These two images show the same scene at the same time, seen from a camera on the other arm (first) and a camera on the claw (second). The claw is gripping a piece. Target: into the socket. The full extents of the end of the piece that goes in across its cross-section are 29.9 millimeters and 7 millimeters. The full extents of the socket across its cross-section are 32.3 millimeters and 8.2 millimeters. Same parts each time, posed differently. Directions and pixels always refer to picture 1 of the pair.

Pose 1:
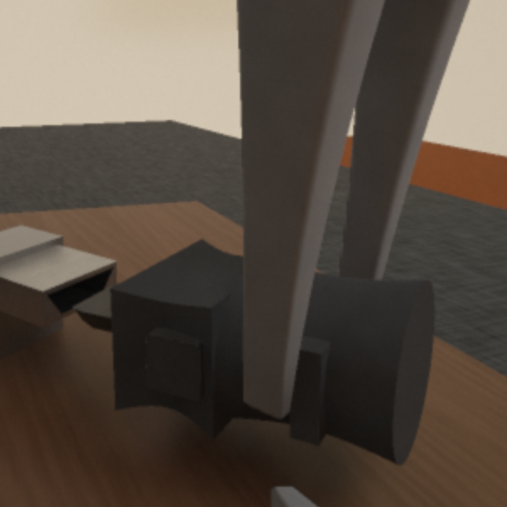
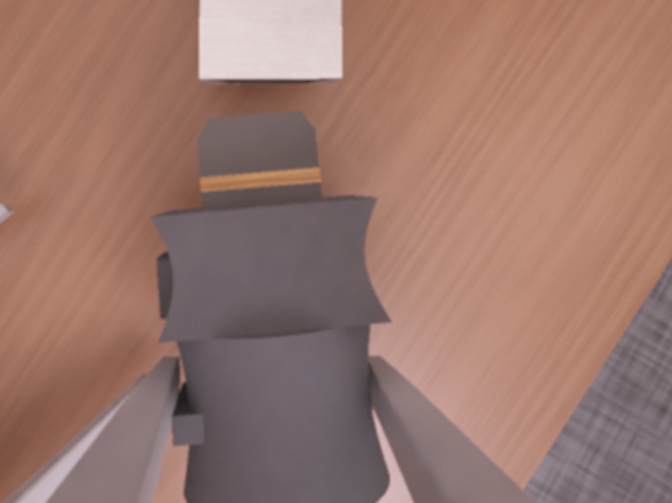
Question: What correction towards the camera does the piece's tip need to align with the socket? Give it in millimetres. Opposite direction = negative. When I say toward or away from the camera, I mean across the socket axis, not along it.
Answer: -3.7
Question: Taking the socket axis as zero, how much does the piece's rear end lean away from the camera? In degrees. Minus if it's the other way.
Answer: 2
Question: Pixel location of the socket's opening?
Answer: (82, 292)
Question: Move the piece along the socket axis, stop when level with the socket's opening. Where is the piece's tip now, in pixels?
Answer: (73, 295)
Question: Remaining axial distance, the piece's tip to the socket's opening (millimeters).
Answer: 9.1 mm

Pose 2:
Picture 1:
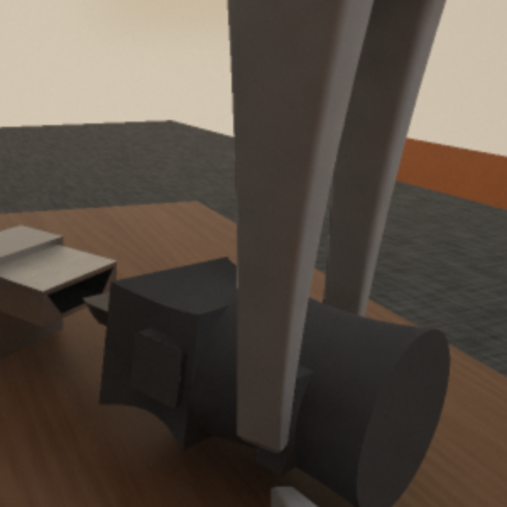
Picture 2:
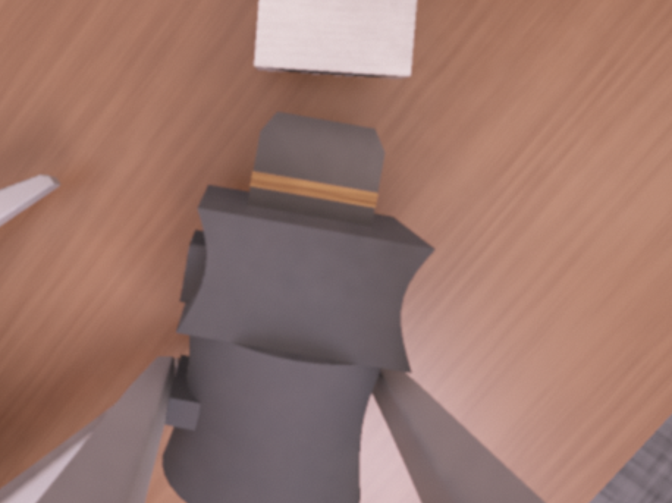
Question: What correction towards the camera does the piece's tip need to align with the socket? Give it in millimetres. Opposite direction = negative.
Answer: -0.6
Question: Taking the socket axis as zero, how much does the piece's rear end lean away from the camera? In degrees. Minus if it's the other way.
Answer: -5
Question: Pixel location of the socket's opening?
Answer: (82, 292)
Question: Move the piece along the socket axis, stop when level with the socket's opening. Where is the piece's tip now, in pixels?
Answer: (81, 291)
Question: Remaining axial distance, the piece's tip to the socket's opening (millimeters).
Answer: 11.4 mm

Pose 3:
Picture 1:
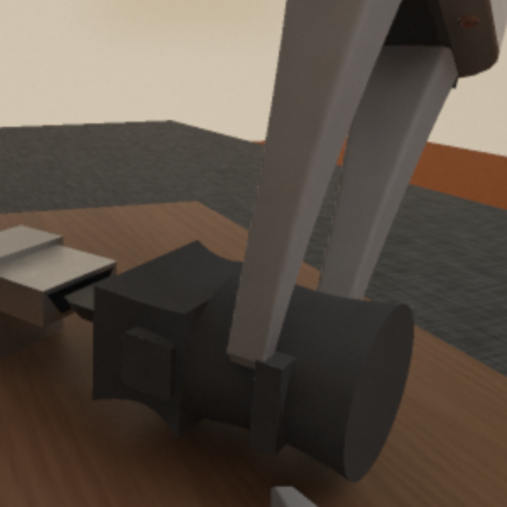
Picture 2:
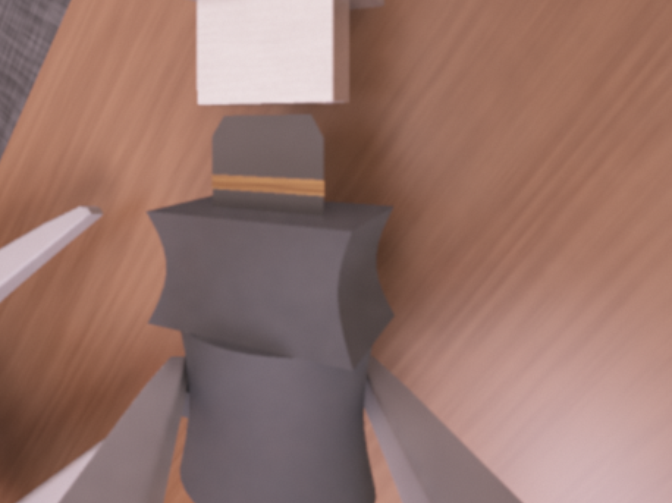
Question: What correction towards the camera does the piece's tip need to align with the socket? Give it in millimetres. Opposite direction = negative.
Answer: -0.2
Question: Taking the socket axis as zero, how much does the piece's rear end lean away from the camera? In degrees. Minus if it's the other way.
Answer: 0
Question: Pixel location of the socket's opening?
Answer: (82, 292)
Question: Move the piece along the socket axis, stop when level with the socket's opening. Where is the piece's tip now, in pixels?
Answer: (82, 291)
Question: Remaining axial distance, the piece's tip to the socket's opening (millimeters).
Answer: 2.8 mm

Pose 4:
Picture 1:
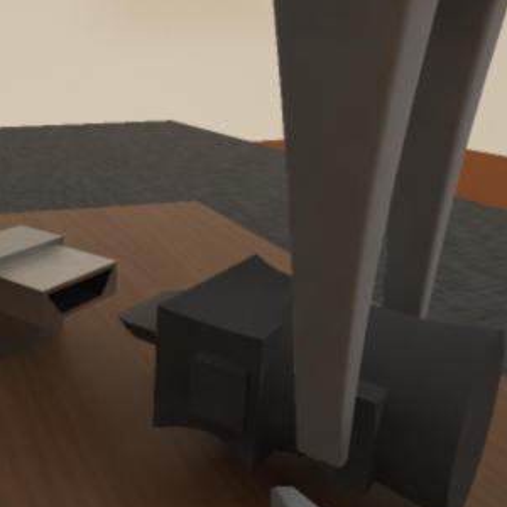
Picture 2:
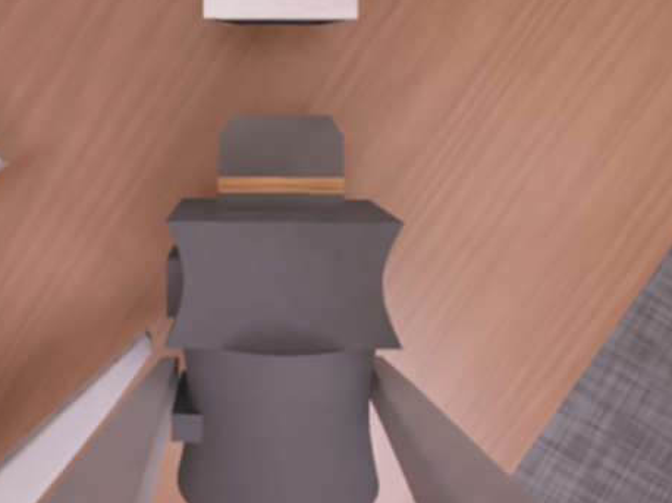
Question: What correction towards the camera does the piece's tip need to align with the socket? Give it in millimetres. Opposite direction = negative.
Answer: 0.4
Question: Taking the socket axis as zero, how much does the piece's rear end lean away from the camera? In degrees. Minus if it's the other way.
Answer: 0
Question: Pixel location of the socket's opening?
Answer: (82, 292)
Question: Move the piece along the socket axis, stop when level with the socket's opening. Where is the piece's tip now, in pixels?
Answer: (83, 292)
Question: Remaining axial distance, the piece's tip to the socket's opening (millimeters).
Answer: 22.5 mm

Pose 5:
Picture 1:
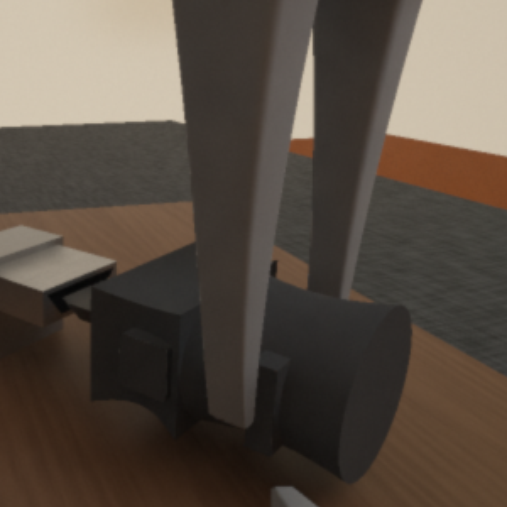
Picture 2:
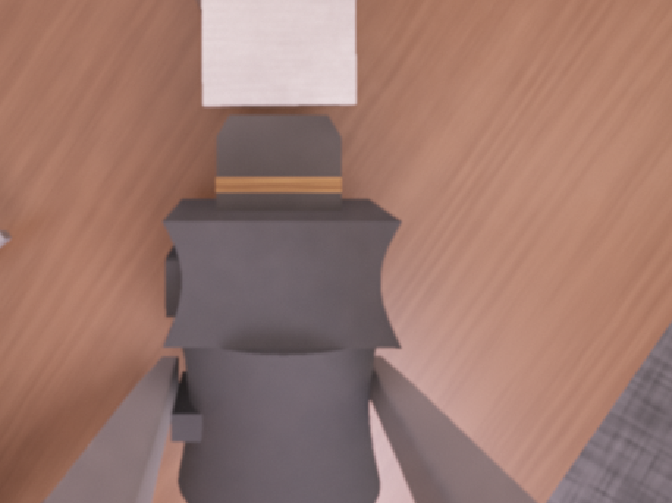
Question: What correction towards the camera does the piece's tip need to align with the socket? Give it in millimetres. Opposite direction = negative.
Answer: 0.1
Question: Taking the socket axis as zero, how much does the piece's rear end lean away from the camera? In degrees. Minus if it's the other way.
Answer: 0
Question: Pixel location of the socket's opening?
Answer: (82, 292)
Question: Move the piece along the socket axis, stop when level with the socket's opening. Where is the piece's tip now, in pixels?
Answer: (82, 293)
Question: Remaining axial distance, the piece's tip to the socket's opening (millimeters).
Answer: 2.3 mm

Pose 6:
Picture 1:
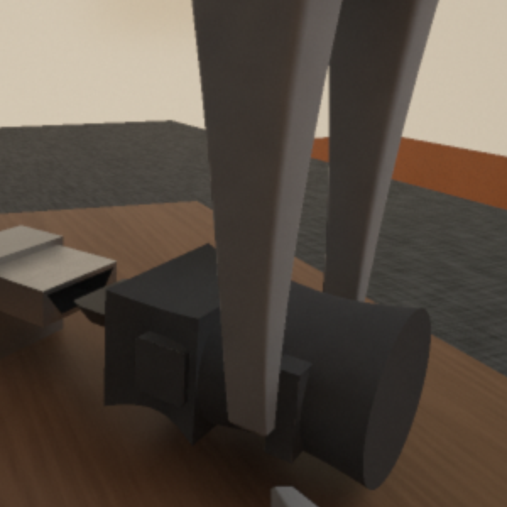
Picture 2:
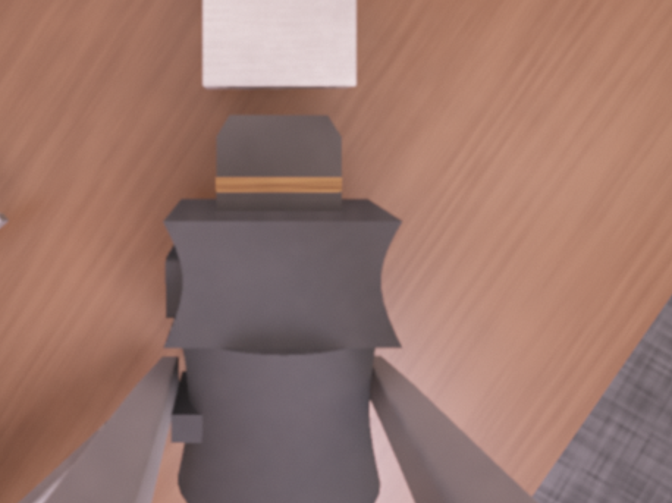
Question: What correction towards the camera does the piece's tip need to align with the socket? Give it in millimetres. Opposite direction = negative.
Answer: 0.0
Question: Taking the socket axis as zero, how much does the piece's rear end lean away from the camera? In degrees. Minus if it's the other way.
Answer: 0
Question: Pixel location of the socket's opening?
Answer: (82, 292)
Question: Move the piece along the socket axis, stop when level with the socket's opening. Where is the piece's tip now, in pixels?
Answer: (82, 292)
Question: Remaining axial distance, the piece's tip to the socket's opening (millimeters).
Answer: 6.8 mm
